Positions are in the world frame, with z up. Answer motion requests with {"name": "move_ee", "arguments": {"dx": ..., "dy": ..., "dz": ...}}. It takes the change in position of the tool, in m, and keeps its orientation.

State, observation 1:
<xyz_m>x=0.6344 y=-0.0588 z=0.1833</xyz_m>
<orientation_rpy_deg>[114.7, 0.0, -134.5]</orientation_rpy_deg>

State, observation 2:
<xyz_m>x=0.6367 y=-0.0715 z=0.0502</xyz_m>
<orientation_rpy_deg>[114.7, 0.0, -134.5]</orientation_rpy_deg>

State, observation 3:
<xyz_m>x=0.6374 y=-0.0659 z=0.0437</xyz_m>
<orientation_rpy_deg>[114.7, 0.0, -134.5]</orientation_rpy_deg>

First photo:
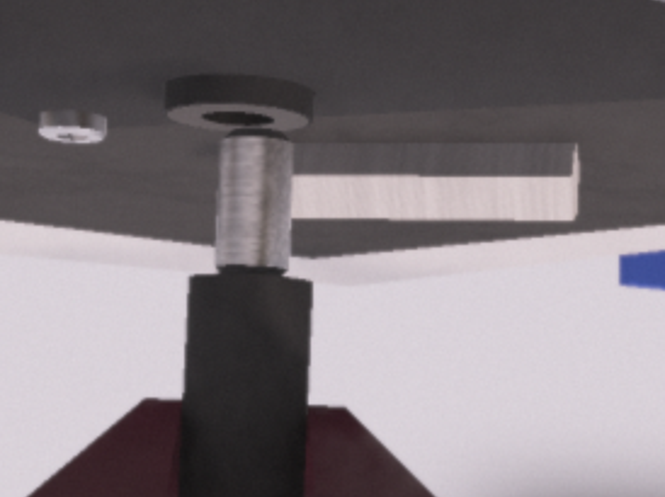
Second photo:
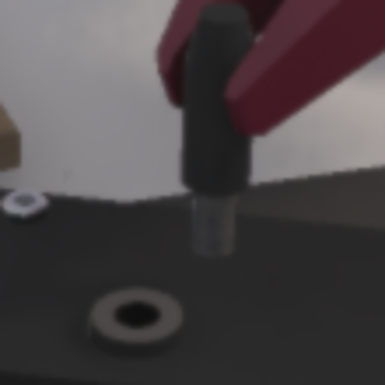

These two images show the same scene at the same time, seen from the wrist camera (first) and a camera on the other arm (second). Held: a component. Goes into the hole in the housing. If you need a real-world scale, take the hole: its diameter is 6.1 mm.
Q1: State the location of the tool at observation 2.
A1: x=0.6367 y=-0.0715 z=0.0502
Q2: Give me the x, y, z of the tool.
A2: x=0.6374 y=-0.0659 z=0.0437
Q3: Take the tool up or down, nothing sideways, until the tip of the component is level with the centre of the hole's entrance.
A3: {"name": "move_ee", "arguments": {"dx": 0.0000, "dy": 0.0000, "dz": -0.0035}}
